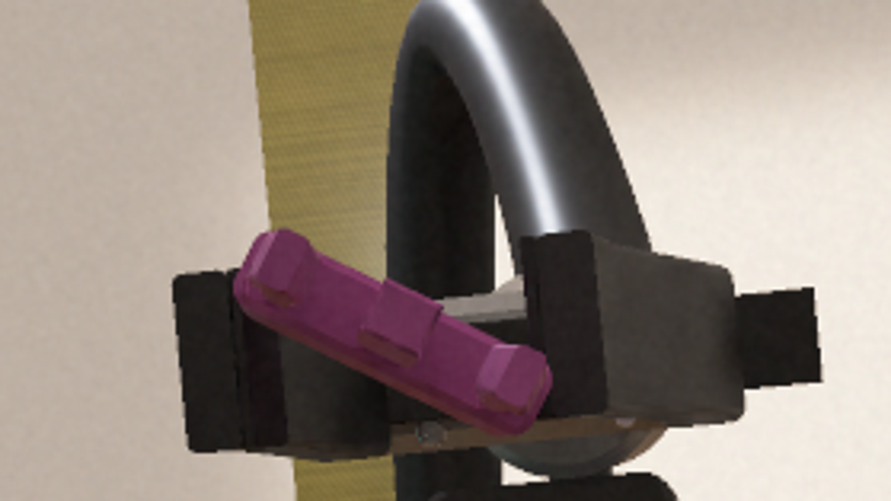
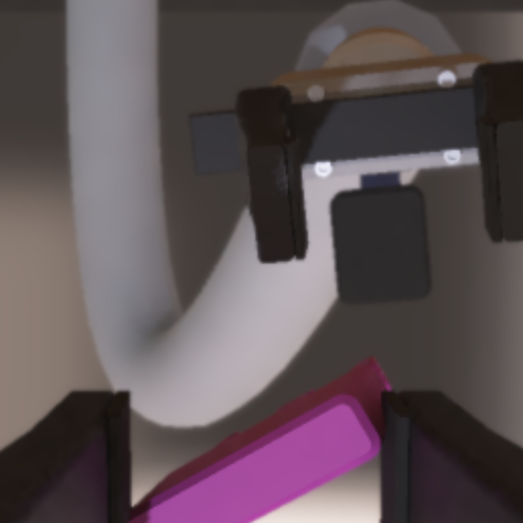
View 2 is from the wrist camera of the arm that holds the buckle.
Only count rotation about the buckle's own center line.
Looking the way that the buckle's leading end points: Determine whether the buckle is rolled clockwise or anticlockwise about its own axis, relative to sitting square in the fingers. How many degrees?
31.5° anticlockwise
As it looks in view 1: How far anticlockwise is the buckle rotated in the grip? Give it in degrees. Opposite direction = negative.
-31.5
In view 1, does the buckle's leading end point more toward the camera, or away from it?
toward
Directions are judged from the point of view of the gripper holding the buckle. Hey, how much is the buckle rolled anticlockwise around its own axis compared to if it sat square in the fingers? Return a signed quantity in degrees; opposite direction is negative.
31.5
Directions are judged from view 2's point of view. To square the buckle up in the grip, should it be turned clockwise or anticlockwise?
clockwise
